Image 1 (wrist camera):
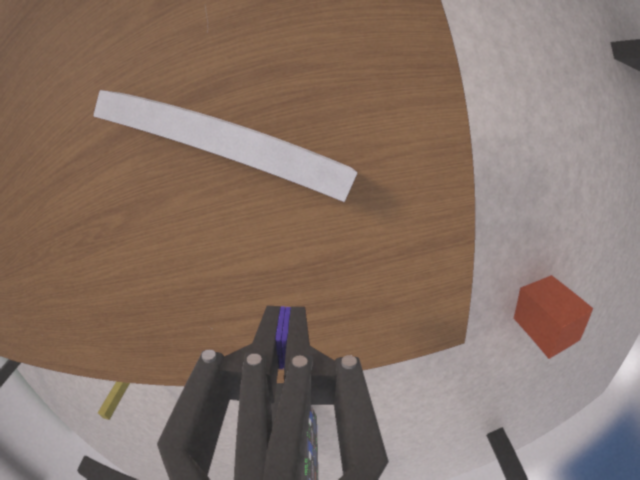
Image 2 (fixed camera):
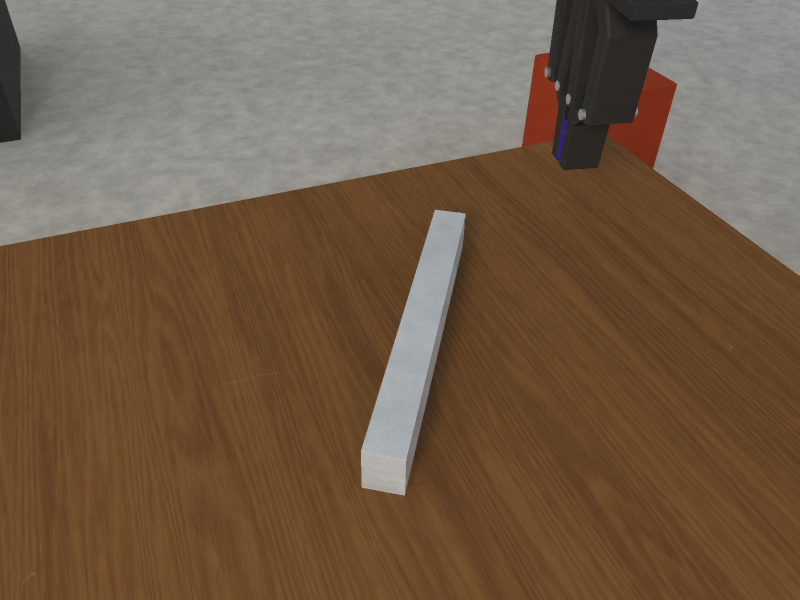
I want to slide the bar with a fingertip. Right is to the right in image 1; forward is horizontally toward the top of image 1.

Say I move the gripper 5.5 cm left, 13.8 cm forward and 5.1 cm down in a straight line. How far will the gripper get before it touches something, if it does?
All the way
